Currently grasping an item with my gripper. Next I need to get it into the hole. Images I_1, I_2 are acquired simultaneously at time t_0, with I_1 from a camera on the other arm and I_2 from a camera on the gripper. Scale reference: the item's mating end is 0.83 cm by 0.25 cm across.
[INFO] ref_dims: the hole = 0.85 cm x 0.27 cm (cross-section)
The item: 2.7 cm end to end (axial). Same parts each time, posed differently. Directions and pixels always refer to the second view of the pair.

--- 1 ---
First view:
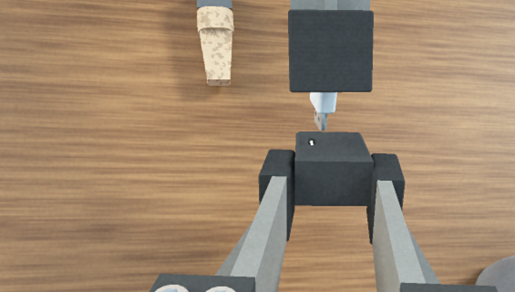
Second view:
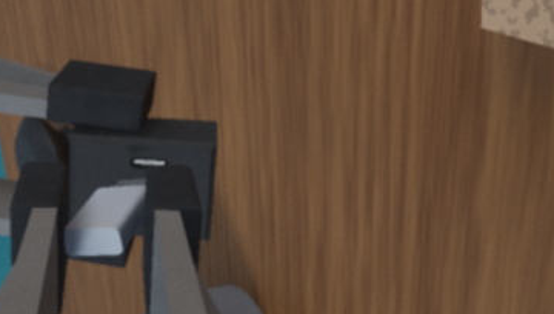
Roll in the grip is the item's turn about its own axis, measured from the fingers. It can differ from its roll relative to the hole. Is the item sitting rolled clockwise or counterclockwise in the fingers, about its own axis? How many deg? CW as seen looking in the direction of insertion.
counterclockwise, 14.7°
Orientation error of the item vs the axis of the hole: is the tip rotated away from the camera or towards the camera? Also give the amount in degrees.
towards, 5.1°
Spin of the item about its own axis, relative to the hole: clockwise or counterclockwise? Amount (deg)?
counterclockwise, 14.0°
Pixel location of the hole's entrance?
(149, 163)
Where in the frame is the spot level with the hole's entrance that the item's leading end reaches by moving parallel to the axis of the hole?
(137, 173)

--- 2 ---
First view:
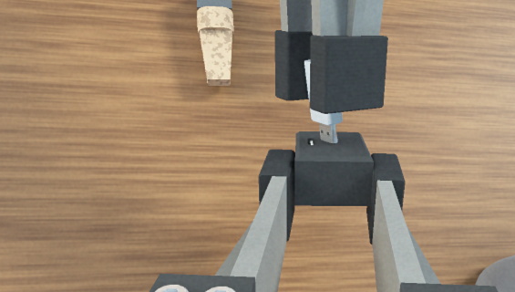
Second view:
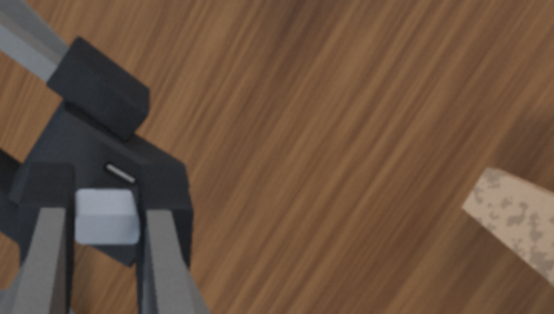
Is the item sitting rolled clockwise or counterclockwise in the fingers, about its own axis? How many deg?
counterclockwise, 0.2°
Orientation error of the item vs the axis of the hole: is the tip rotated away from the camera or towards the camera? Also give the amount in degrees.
away, 7.8°
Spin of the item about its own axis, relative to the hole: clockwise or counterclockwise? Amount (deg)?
counterclockwise, 31.2°
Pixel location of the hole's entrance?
(120, 174)
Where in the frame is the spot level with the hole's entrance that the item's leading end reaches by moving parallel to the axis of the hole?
(102, 193)

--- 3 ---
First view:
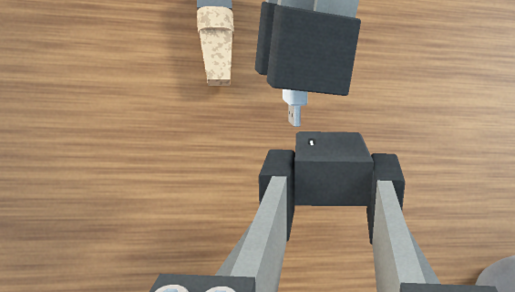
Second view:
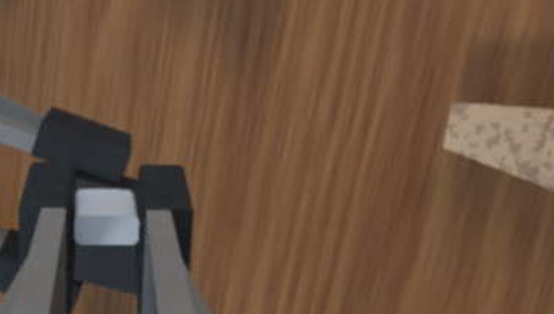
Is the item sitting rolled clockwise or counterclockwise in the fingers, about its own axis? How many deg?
counterclockwise, 0.1°
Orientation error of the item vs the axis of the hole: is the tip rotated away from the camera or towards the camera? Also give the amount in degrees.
0.0°
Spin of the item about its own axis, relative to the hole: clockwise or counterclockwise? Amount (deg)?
counterclockwise, 14.2°
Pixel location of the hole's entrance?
(122, 215)
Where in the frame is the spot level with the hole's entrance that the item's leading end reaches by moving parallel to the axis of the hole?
(102, 184)

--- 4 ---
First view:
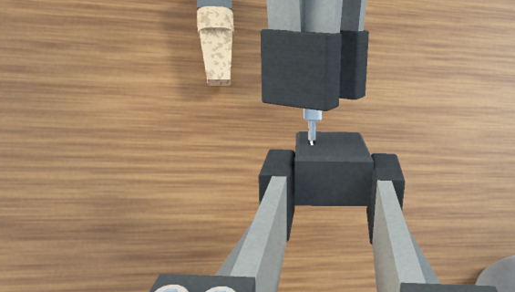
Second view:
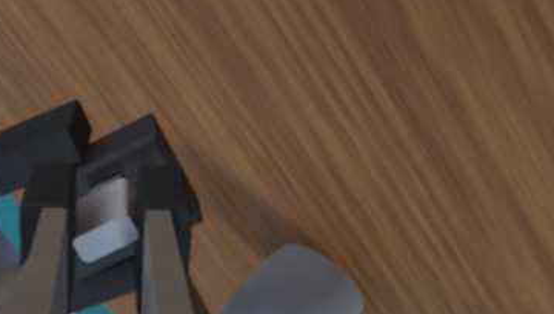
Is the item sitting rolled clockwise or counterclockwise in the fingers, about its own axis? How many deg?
counterclockwise, 29.4°
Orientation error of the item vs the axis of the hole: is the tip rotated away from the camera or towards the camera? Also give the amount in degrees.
towards, 0.3°
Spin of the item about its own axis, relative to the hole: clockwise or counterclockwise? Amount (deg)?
0.0°
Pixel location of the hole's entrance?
(106, 184)
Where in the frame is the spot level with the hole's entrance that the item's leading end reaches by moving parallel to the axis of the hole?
(106, 184)
